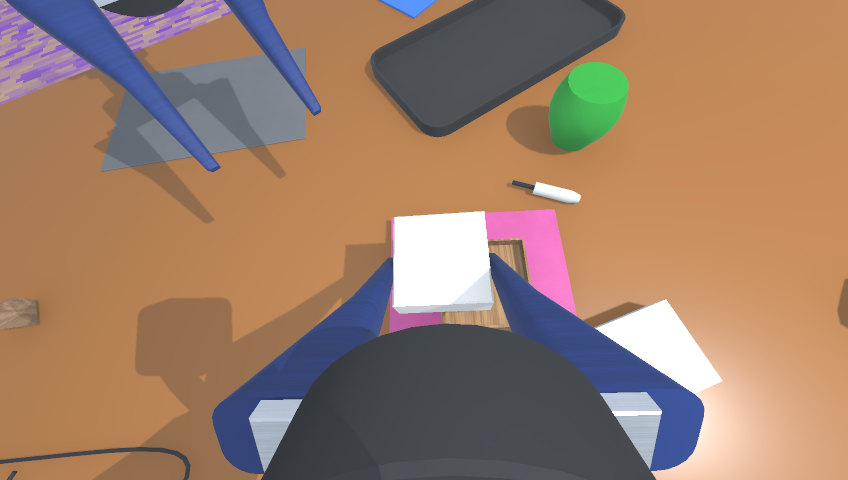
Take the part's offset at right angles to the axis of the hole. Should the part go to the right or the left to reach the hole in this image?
The right
